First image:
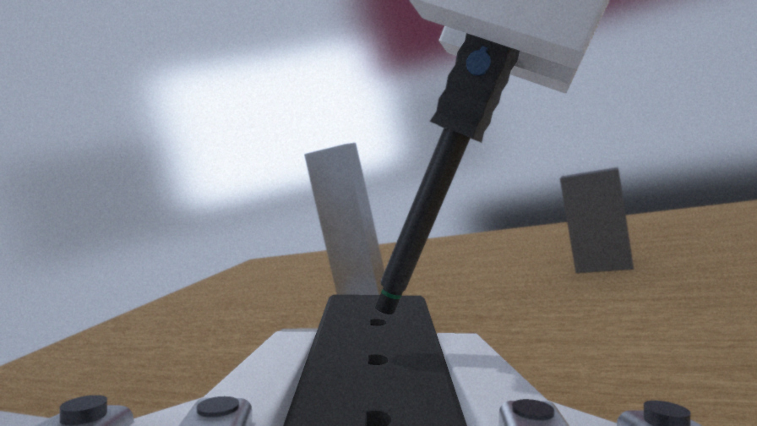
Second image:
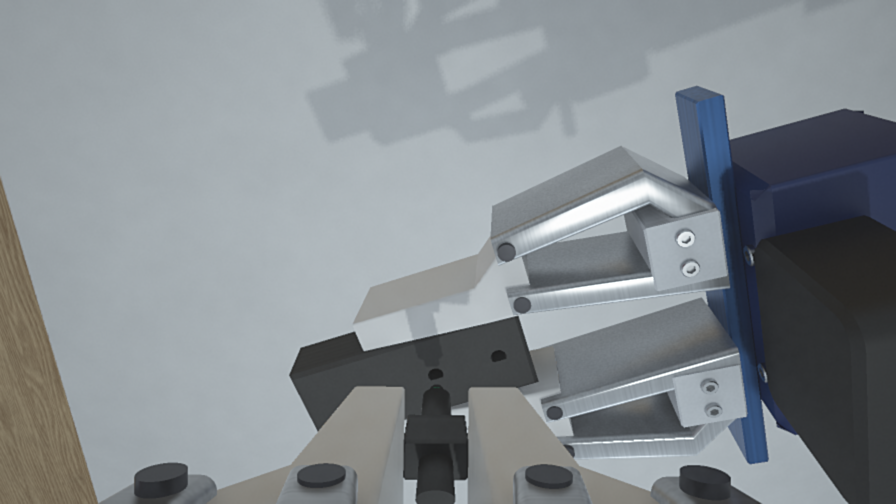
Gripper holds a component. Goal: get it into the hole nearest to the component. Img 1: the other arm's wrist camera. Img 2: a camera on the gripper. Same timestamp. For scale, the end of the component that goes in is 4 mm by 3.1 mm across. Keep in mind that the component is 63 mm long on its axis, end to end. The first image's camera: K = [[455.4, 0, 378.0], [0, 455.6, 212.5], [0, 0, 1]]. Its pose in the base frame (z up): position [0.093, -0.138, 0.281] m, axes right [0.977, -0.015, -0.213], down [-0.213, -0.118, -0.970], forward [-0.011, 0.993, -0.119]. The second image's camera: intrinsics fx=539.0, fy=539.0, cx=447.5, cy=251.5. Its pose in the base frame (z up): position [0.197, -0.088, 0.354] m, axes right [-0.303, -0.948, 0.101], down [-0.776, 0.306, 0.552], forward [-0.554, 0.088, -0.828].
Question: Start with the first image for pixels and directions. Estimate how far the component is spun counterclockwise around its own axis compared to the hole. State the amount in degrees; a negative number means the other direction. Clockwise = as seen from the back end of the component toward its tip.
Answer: -19

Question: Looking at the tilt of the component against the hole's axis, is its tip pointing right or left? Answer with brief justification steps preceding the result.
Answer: Tip at [383, 308]
30 mm back along its center line: [451, 145]
If it were straight, that would be at [385, 132]
The difference has a component of 65.0 px right
At about 6.16 px/mm, that's 65.0 / 6.16 = 10.6 mm
Its back end leans asin(10.6 / 30) = 21° that way, so its tip points left
Final answer: left

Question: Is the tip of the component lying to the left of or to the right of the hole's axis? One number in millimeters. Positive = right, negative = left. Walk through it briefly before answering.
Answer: Tip at [383, 308], hole at [376, 359]
Gap along the axis ≈ 9.5 mm
Pushed straight in, it lands at [382, 360]
Its miss has a component of 6.8 px right
Scale that way ≈ 5.67 px/mm
Offset = 6.8 / 5.67 = 1.2 mm
Final answer: 1.2

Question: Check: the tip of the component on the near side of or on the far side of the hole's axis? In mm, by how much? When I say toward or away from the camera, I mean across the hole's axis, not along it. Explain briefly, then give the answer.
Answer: The first image: tip at [383, 308], hole at [376, 359]
The second image: tip at [436, 391], hole at [435, 375]
Let g be the gap along the axis, d the offset away from the first image's camera, and s the offset to the right in the first image
s ≈ 1.2 mm
In the first image it looks 8.4 mm out along the axis: 0.91 g + 0.42 d = 8.4
In the second image it looks 0.1 mm across the axis (right is positive): -0.96 d - 0.29 s = 0.1
Solving: g = 9.4 mm, d = -0.5 mm
Final answer: 0.5 mm to the near side

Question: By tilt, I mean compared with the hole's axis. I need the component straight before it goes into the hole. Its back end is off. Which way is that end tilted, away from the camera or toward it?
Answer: Toward the camera.

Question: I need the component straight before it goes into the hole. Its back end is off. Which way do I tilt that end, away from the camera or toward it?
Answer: Away from the camera.
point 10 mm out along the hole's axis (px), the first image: [376, 304]
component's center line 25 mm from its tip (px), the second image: [436, 421]
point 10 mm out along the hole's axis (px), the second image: [436, 396]
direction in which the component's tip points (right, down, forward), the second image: [-0.02, 0.00, 1.00]
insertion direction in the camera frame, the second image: [-0.03, -0.37, 0.93]
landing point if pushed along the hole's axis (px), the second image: [436, 371]
